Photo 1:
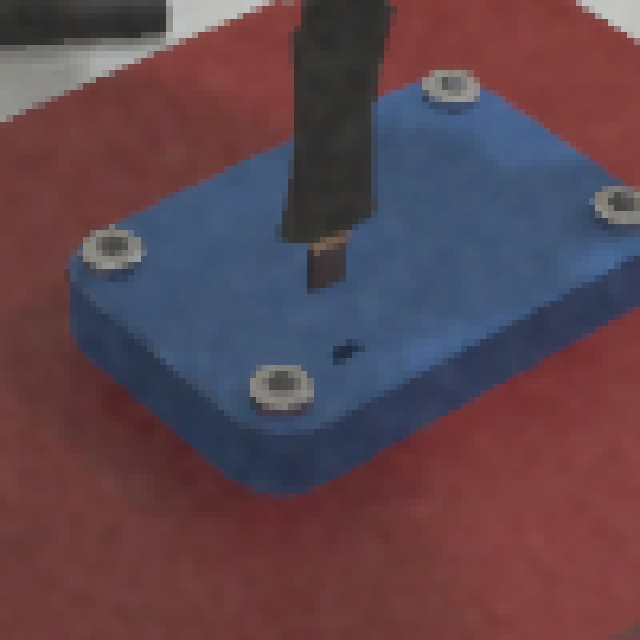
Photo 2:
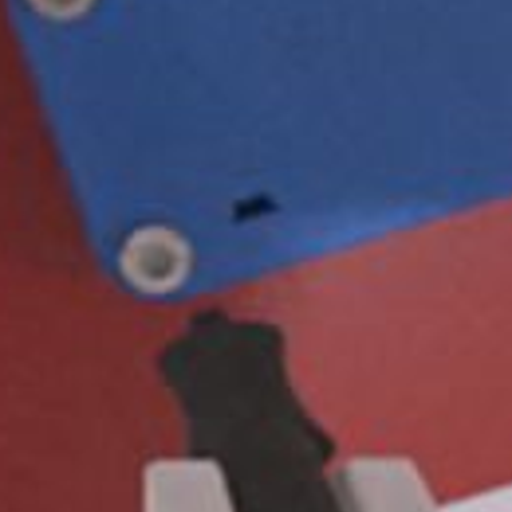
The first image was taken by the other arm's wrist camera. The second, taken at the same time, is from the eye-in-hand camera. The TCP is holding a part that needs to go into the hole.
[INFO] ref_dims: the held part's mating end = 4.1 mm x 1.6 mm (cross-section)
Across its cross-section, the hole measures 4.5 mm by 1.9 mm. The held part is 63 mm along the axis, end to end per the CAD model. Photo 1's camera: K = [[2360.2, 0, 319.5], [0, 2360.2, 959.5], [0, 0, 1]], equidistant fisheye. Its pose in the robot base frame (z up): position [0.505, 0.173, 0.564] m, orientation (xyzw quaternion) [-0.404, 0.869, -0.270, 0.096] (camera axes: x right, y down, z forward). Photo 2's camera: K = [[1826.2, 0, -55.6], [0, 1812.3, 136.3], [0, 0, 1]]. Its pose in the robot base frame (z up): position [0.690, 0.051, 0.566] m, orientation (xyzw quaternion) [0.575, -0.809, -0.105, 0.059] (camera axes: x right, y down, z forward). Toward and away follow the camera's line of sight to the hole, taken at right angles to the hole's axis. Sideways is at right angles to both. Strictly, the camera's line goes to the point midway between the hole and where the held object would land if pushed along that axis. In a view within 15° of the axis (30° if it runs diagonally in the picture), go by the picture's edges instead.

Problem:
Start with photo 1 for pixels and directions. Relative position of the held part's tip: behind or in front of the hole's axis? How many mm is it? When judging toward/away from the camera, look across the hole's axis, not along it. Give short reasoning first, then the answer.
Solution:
Photo 1: leading end at (322, 283), hole at (346, 349)
Photo 2: leading end at (207, 319), hole at (253, 208)
Let g be the gap along the axis, d the offset away from photo 1's camera, and s the offset to the right in photo 1
s ≈ -2.9 mm
In photo 1 it looks 6.3 mm out along the axis: 0.75 g + 0.67 d + 0.01 s = 6.3
In photo 2 it looks 7.0 mm out along the axis: 0.31 g - 0.58 d + 0.75 s = 7.0
Solving: g = 15.3 mm, d = -7.7 mm
Answer: 7.7 mm in front
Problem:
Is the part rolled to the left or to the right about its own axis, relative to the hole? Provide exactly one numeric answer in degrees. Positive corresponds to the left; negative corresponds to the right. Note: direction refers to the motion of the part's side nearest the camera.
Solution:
4
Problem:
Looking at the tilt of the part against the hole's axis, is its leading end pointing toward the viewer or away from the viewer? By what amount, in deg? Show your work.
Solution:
If it were straight, the part would be seen about 50° from end-on
It's seen about 50° from end-on
Its tail end leans 50 - 50 = 0°
Answer: 0°
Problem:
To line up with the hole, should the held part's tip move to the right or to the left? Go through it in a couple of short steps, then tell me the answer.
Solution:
Leading end at (322, 283), hole at (346, 349)
Gap along the axis ≈ 15.3 mm
Pushed straight in, it lands at (314, 397)
Its miss has a component of 28.6 px to the left
Scale that way ≈ 9.74 px/mm
Offset = 28.6 / 9.74 = 2.9 mm
Answer: right
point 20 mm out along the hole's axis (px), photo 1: (358, 200)
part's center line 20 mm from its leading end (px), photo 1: (335, 119)
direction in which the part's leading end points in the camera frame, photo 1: [-0.06, 0.55, 0.83]
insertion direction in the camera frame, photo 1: [-0.05, 0.55, 0.84]
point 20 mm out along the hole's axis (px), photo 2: (286, 274)
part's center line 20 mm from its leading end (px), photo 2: (239, 406)
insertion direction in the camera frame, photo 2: [0.03, -0.24, 0.97]
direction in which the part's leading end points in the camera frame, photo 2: [0.02, -0.24, 0.97]
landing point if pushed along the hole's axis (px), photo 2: (188, 265)
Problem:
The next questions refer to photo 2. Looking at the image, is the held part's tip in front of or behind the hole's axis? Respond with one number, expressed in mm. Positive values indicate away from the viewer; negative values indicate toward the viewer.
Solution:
2.9
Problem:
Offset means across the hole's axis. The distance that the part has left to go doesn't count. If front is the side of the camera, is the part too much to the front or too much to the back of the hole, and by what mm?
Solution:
Too much to the back, 2.9 mm.
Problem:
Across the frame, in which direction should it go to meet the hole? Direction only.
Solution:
right
